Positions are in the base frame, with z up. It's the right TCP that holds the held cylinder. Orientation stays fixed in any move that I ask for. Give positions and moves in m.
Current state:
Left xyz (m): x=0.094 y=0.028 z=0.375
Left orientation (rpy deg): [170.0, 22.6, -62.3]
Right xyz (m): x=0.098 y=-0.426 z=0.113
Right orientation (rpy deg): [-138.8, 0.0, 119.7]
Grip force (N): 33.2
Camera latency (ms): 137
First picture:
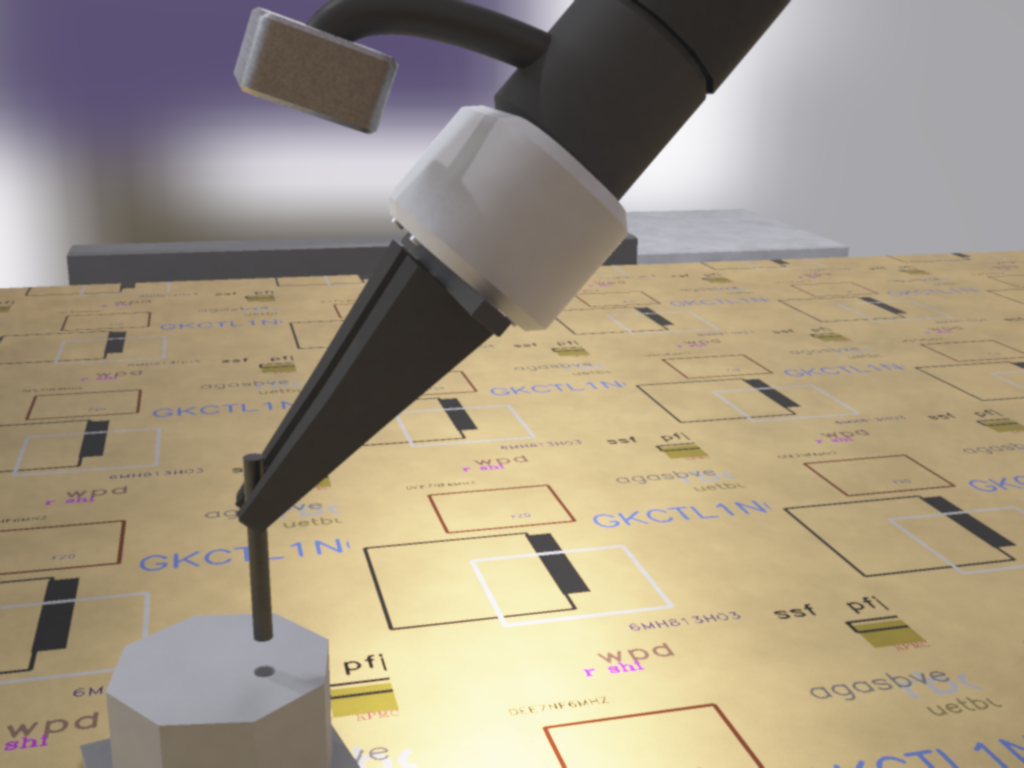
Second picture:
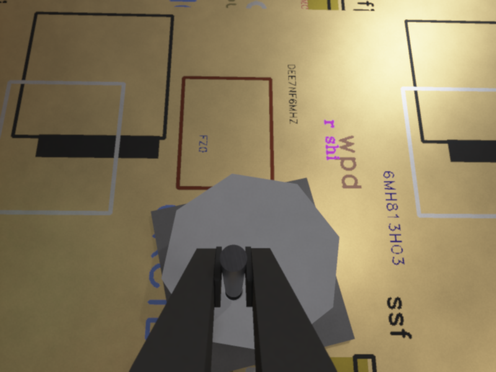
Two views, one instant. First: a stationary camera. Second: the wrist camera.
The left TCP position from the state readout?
x=0.094 y=0.028 z=0.375
